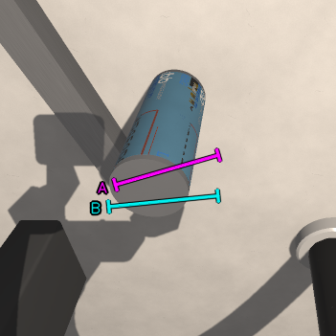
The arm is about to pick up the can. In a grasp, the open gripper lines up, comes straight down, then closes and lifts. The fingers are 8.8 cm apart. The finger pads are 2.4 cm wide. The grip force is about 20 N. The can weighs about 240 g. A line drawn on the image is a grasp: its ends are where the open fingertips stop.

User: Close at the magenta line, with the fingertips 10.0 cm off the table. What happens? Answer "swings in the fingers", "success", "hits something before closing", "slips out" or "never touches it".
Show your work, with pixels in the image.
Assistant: Open fingertips: (115, 184) and (218, 155)
Way in: clear.
The fingers overlap it by 3.4 cm from their tips.
Width at the pads: 5.2 cm
Once gripped, the pads press on it head-on.
Weight: about 240 g
Center of mass: (165, 134), 1.2 cm horizontally from the middle of where it's gripped
The pads can hold that.
Answer: success
